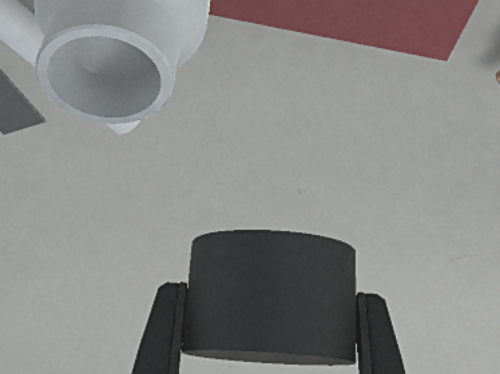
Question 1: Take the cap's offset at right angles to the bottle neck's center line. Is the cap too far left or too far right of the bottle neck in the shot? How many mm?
Right, 30.9 mm
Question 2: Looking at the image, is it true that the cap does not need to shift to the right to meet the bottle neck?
Yes
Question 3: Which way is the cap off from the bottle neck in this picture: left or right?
right
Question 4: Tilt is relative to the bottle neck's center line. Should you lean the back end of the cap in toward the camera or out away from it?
toward
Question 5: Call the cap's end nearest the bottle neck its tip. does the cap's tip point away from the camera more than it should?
no
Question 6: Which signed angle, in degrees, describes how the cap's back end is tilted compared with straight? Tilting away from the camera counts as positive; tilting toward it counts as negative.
+23°
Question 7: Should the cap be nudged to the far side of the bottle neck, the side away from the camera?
No
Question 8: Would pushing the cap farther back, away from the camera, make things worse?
Yes
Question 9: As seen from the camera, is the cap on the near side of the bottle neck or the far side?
far
